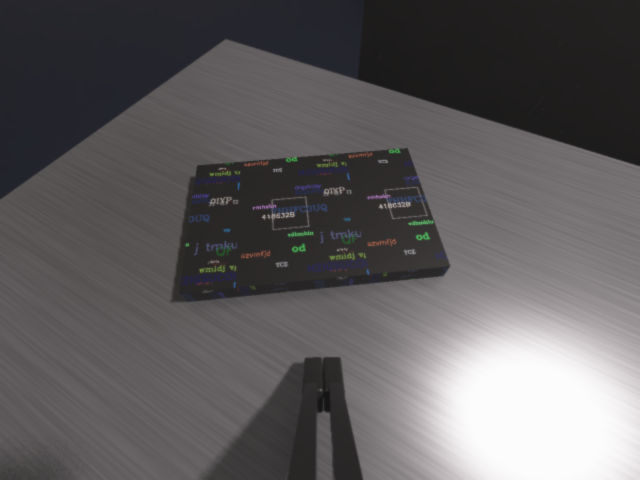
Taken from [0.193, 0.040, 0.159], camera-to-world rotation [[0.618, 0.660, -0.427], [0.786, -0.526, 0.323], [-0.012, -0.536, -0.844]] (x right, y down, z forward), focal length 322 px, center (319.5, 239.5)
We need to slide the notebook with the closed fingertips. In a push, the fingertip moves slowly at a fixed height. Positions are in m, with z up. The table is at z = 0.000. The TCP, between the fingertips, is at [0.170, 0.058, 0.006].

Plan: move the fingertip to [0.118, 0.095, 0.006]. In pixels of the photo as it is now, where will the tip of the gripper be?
[317, 246]

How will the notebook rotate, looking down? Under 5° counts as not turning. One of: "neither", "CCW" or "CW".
neither
